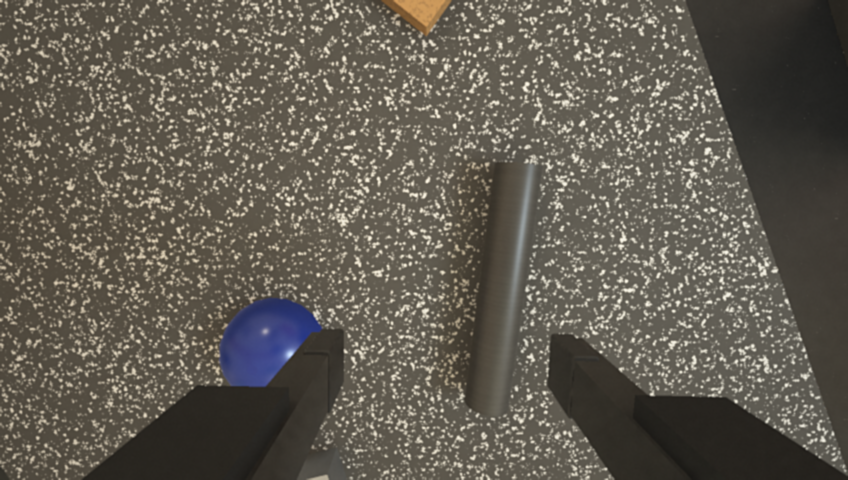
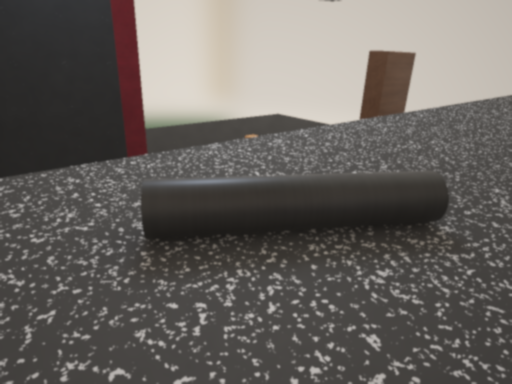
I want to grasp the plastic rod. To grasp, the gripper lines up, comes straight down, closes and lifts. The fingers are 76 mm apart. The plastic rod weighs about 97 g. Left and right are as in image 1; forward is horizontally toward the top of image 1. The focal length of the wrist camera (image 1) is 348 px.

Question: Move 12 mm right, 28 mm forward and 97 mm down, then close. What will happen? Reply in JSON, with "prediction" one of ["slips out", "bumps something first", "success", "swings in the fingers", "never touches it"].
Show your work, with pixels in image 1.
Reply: Open fingertips: (395, 246) and (514, 249)
Their height above the table: 14 mm
Way in: a finger hits the plastic rod at (522, 237).
Answer: {"prediction": "bumps something first"}

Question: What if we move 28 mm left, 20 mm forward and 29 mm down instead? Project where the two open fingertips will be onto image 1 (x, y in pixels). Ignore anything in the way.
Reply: (294, 284) and (463, 288)

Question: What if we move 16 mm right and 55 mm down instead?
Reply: (397, 309) and (540, 313)

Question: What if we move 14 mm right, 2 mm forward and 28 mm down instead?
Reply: (388, 325) and (556, 329)

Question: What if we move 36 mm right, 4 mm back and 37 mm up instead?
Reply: (446, 431) and (729, 438)

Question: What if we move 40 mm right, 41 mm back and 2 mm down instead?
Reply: (450, 453) and (644, 457)

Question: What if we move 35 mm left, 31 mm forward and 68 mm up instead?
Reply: (37, 357) and (491, 368)

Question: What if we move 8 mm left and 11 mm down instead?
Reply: (330, 344) and (519, 348)
